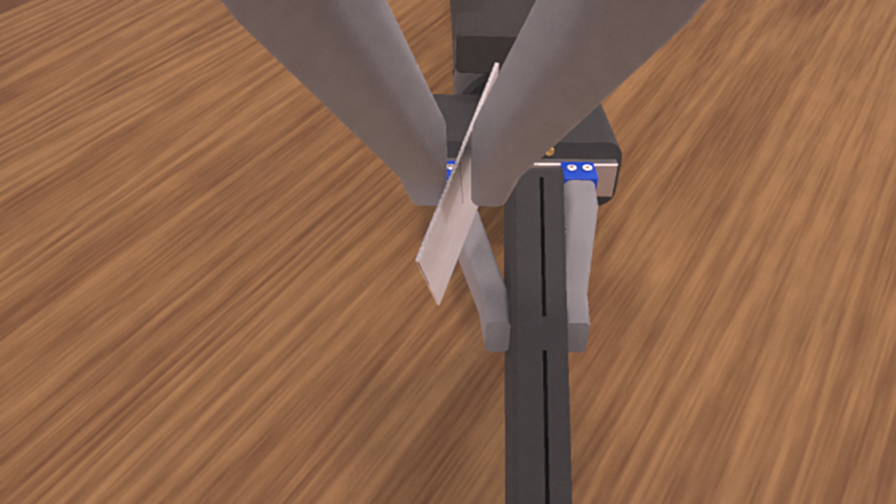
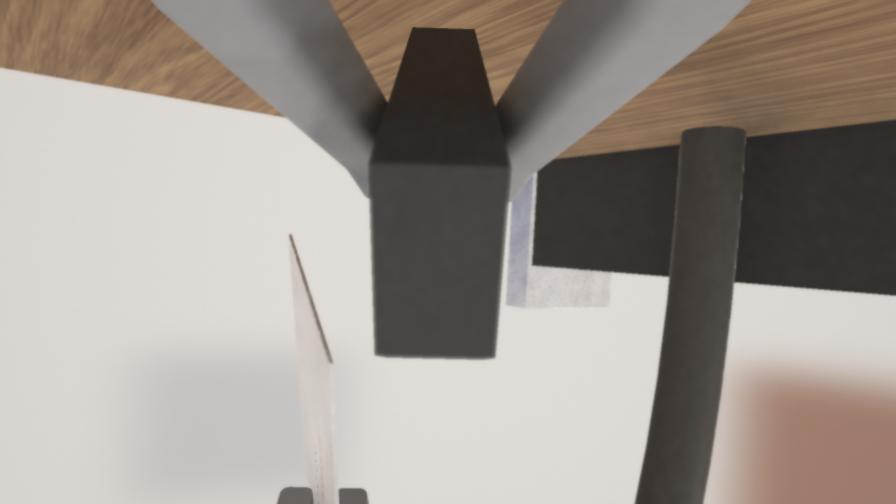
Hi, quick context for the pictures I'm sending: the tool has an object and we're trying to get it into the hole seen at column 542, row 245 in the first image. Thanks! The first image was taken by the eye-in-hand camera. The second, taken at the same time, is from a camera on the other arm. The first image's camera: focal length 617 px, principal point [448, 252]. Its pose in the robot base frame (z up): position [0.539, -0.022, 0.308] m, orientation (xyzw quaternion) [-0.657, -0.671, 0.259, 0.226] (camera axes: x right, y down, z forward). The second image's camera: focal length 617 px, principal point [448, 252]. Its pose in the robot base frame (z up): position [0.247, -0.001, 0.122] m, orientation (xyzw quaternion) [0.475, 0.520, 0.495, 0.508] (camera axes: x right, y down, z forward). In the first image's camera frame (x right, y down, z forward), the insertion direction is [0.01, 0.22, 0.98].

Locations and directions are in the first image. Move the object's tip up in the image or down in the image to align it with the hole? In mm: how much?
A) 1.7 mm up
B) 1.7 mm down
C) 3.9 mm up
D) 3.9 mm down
B
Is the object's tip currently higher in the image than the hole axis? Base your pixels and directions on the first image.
yes
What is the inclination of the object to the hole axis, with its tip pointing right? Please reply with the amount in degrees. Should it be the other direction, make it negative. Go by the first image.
2
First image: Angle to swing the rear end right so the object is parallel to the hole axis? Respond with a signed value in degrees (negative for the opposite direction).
2
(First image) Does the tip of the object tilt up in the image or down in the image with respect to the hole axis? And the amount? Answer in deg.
up, 1°
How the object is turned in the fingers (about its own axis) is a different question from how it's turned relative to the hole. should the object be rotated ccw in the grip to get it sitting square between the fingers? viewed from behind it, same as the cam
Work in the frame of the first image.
yes
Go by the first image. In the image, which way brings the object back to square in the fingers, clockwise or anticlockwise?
anticlockwise
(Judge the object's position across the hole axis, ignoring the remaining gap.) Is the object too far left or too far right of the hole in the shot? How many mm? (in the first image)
Left, 30.1 mm
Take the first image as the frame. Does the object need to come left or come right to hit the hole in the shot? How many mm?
Right, 30.1 mm
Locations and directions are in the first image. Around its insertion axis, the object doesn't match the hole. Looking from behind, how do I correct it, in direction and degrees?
Counter-clockwise by 20°
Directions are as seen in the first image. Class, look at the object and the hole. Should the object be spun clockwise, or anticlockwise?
anticlockwise
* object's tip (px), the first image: [464, 238]
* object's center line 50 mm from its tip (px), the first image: [461, 201]
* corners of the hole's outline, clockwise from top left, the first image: [539, 178], [543, 178], [546, 314], [541, 314]
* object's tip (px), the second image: [307, 288]
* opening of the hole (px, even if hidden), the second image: [444, 274]
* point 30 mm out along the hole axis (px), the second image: [440, 380]
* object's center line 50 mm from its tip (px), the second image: [316, 450]
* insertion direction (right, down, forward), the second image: [0.03, -0.88, -0.47]
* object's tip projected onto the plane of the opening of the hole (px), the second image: [306, 273]
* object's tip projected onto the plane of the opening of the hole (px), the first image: [464, 241]
